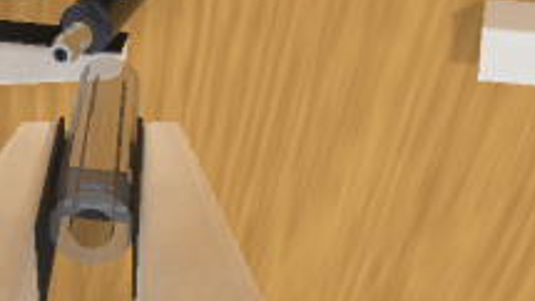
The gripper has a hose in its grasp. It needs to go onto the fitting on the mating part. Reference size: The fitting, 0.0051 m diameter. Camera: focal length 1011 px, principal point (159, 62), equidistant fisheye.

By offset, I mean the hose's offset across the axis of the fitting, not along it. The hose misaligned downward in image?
Yes

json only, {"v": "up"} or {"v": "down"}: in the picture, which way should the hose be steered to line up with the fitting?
{"v": "up"}

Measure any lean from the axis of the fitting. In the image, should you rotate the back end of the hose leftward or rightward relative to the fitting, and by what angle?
Leftward, 12.5°

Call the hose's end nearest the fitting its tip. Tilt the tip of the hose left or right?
Right

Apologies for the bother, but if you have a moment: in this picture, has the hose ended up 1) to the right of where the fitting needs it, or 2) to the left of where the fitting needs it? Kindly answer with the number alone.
1

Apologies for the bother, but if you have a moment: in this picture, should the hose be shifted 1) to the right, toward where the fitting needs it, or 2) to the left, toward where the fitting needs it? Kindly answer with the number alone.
2
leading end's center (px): (109, 86)
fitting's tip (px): (60, 54)
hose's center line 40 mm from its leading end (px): (95, 198)
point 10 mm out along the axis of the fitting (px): (41, 74)
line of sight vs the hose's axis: 21.4°
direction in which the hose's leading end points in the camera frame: [0.00, -0.34, 0.94]
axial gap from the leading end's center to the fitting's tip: 4.0 mm
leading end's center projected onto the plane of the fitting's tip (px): (115, 77)
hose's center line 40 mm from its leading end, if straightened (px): (29, 192)
